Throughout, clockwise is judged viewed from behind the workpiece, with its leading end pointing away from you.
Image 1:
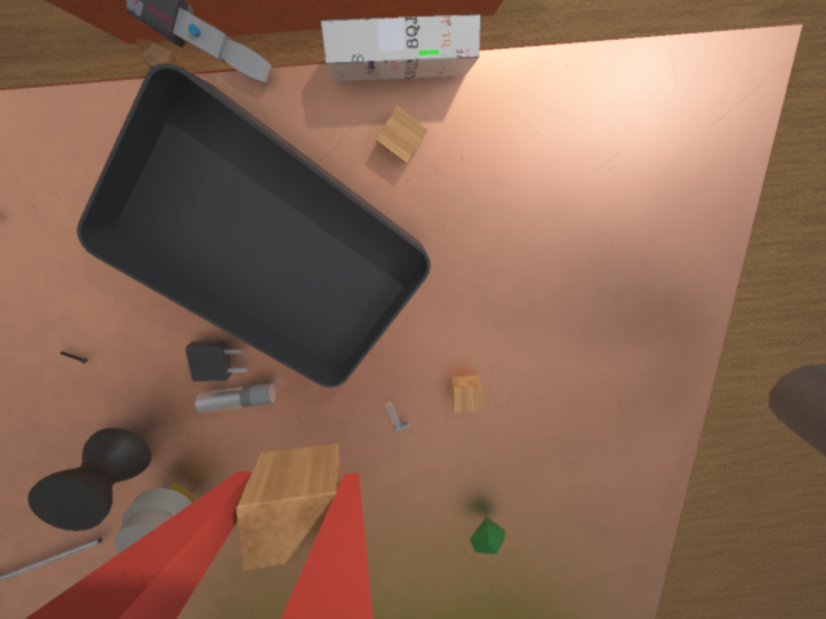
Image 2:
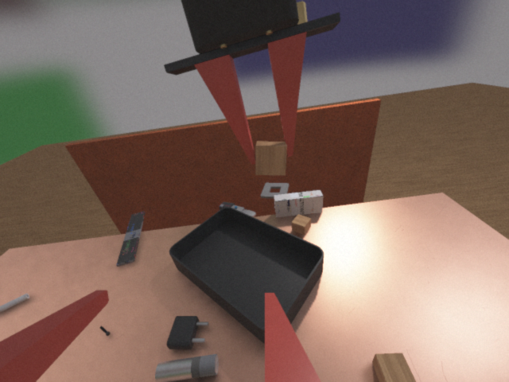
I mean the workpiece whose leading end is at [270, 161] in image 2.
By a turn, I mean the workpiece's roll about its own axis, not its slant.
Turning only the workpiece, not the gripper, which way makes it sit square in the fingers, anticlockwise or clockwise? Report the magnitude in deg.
clockwise, 13.3°

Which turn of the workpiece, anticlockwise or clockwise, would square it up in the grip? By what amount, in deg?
clockwise, 13.3°
